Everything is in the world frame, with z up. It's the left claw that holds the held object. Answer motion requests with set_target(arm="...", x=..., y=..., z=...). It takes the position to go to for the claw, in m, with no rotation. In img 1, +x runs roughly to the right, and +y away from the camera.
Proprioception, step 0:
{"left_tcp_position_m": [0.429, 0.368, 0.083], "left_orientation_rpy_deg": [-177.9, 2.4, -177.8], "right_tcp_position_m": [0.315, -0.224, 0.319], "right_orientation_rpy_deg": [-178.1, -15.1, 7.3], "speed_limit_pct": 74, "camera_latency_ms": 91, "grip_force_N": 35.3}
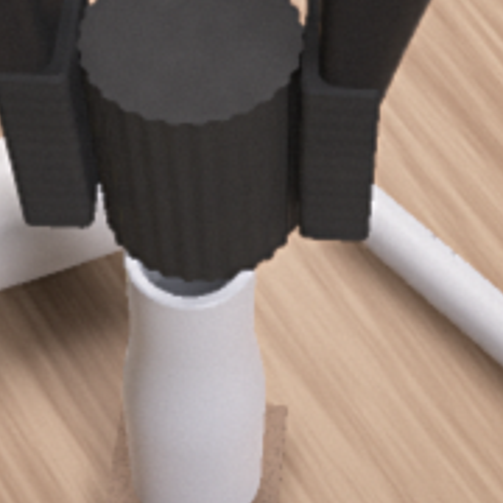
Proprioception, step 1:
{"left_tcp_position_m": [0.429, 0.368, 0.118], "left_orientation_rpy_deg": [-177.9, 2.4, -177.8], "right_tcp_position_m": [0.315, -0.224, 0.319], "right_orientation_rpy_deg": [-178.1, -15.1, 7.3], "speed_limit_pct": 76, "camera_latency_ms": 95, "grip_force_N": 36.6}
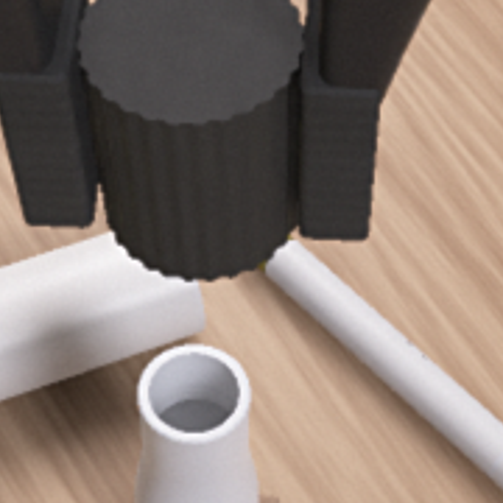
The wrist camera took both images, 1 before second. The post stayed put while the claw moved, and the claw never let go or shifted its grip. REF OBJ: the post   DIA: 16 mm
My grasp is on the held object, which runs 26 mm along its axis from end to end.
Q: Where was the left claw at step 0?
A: [0.429, 0.368, 0.083]
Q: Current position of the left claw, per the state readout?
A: [0.429, 0.368, 0.118]
